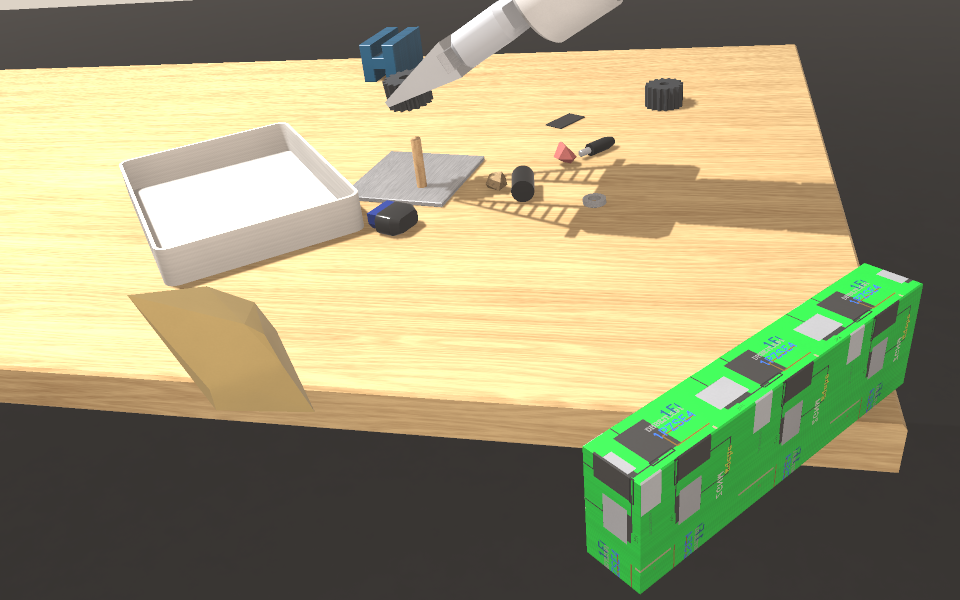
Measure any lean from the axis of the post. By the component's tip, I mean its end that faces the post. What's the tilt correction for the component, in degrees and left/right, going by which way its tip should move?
6° left
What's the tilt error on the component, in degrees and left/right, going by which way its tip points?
6° right
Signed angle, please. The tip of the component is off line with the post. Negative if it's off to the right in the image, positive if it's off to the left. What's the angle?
-6°
